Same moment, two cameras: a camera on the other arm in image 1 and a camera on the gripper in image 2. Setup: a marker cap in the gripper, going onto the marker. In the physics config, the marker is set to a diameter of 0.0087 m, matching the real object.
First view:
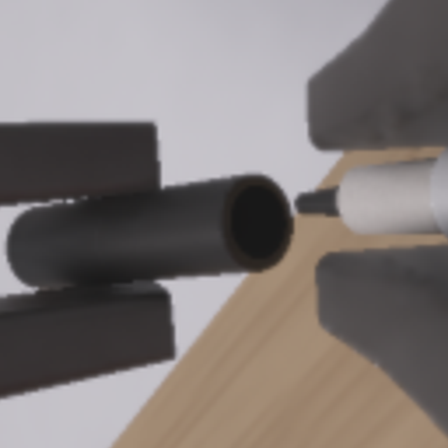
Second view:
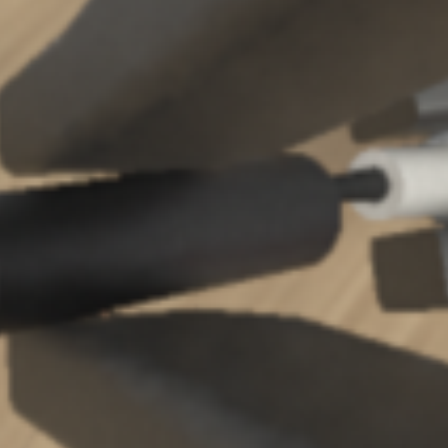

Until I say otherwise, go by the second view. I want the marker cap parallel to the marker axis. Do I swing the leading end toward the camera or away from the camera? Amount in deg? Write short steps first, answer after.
If it were straight, the marker cap would be seen about 37° from end-on
It's seen about 38° from end-on
Its tail end leans 38 - 37 = 1° away from the camera, so its leading end points toward the camera
=> 1° away
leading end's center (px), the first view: (258, 221)
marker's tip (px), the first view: (301, 203)
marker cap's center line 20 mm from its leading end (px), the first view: (159, 233)
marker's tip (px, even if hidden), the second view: (322, 189)
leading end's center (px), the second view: (296, 209)
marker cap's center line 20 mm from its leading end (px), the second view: (169, 232)
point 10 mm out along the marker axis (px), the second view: (265, 194)
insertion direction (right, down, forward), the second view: [0.68, 0.00, 0.73]
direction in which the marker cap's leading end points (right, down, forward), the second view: [0.69, -0.05, 0.72]
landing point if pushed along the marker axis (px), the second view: (333, 205)
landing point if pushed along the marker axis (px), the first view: (296, 220)
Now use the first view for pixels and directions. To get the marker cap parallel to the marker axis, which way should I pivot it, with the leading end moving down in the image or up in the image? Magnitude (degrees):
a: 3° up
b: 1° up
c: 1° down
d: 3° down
d
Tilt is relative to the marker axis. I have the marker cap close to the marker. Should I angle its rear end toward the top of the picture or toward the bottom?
Top
